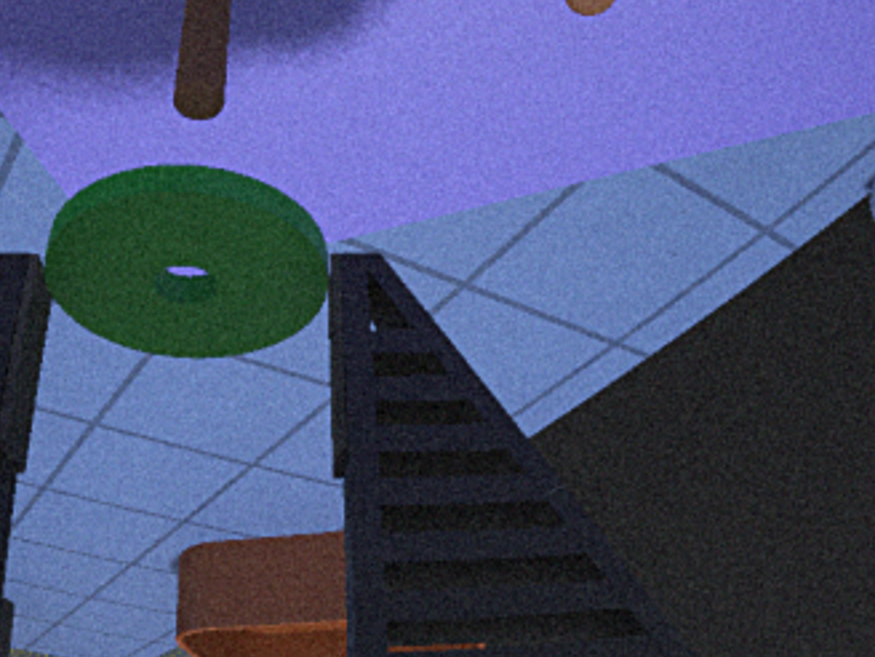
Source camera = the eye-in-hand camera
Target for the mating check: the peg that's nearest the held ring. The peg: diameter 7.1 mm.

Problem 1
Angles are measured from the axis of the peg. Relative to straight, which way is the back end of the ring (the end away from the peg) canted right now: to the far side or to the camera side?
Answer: Far side

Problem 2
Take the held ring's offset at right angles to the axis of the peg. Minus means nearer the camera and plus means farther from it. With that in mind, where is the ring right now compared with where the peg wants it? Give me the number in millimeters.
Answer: +3.1 mm

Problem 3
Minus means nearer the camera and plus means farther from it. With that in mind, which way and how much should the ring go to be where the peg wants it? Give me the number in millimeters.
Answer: -3.1 mm
